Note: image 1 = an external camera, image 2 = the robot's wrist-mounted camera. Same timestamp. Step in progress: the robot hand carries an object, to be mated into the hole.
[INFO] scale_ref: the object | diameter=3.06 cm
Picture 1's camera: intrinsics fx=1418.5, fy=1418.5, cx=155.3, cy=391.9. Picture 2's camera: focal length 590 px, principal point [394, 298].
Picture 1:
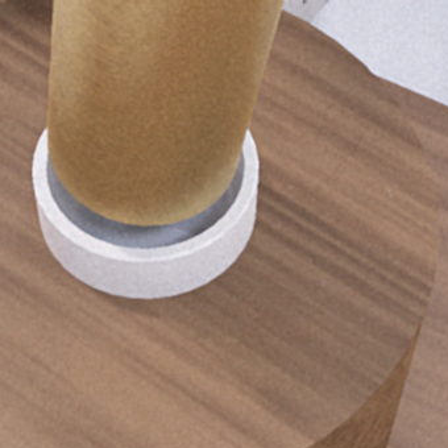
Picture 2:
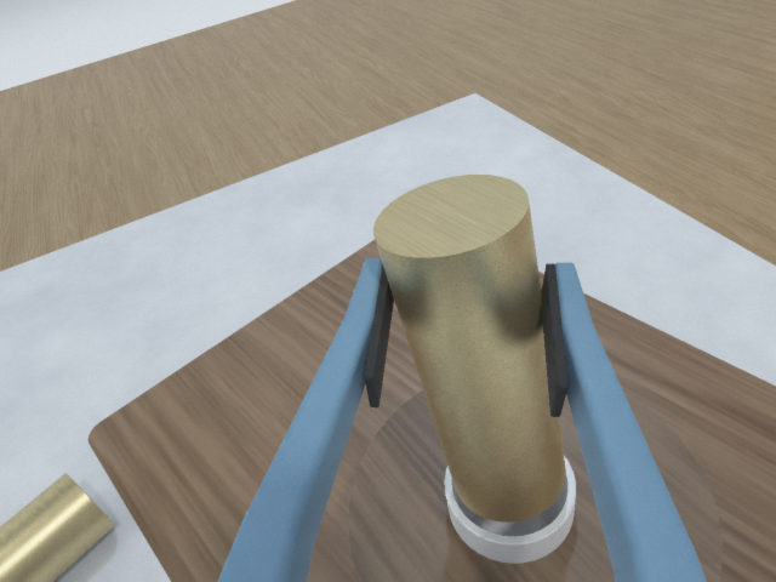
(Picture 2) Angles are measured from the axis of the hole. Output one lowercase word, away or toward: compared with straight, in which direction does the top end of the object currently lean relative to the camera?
away
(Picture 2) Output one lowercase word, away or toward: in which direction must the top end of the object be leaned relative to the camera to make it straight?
toward
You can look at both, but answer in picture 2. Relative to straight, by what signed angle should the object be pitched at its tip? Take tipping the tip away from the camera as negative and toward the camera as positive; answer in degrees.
-5°
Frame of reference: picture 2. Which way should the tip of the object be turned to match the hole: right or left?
Left
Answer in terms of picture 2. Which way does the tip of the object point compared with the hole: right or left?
Right
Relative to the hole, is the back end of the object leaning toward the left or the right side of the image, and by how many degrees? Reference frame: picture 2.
Toward the left side, 6 degrees
